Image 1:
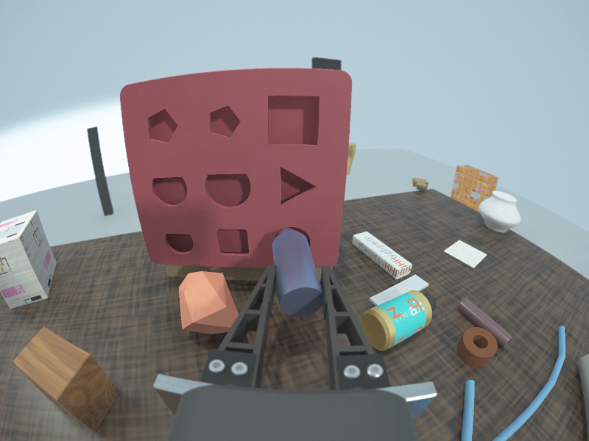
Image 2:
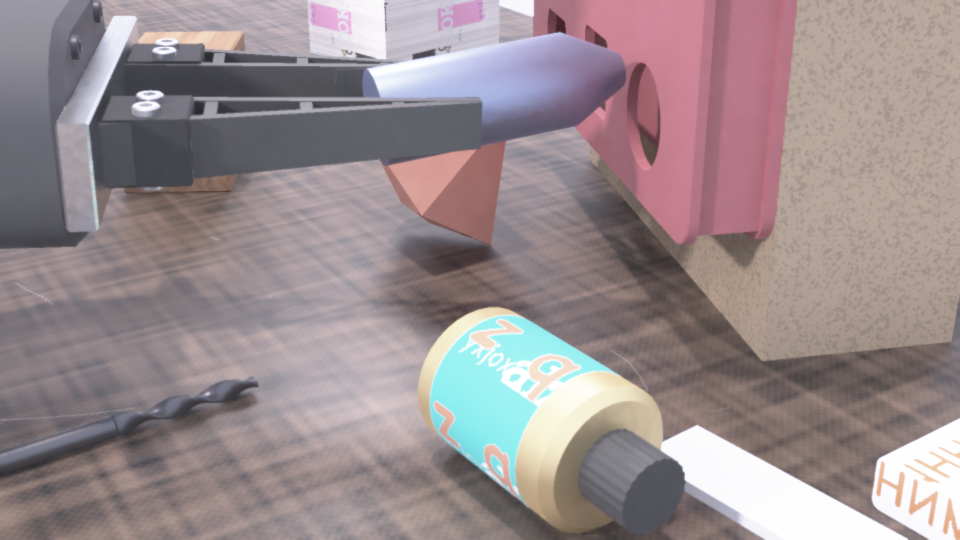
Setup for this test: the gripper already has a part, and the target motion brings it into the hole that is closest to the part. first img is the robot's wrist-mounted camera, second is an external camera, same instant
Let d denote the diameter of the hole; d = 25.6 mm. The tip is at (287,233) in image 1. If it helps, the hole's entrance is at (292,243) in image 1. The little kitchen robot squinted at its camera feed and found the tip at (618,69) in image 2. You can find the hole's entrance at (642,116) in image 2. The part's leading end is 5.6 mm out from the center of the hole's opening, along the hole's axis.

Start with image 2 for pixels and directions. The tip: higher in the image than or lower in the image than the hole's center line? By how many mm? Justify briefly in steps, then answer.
Tip at (618,69), hole at (642,116)
Gap along the axis ≈ 5.6 mm
Pushed straight in, it lands at (641,68)
Its miss has a component of 48.4 px toward the top of the picture
Scale that way ≈ 4.23 px/mm
Offset = 48.4 / 4.23 = 11.4 mm
Answer: higher, 11.4 mm
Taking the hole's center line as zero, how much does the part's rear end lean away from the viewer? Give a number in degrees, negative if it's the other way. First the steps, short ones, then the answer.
If it were straight, the part would be seen about 73° from end-on
It's seen about 68° from end-on
Its rear end leans 73 - 68 = 5° toward the viewer, so its tip points away from the viewer
Answer: -5
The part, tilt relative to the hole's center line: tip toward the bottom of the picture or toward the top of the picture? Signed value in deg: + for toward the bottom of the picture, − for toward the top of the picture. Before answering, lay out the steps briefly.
Tip at (618,69)
30 mm back along its center line: (499,93)
If it were straight, that would be at (494,76)
The difference has a component of 17.0 px toward the bottom of the picture
At about 4.36 px/mm, that's 17.0 / 4.36 = 3.9 mm
Its rear end leans asin(3.9 / 30) = 7° that way, so its tip points toward the top of the picture
Answer: -7
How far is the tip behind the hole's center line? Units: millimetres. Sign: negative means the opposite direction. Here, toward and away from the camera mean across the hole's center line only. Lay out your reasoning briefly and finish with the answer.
Image 2: tip at (618,69), hole at (642,116)
Image 1: tip at (287,233), hole at (292,243)
Let g be the gap along the axis, d the offset away from image 2's camera, and s the offset downward in image 2
s ≈ -11.4 mm
In image 2 it looks 5.1 mm out along the axis: 0.95 g + 0.31 d + 0.01 s = 5.1
In image 1 it looks -2.8 mm across the axis (right is positive): -0.96 d + 0.27 s = -2.8
Solving: g = 5.6 mm, d = -0.3 mm
Answer: -0.3
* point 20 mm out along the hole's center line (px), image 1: (292,259)
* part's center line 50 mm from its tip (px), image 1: (299,288)
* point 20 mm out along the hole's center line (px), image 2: (561,121)
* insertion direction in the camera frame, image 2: [0.98, -0.08, 0.18]
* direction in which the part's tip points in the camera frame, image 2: [0.94, -0.22, 0.24]
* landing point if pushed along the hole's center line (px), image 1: (287,229)
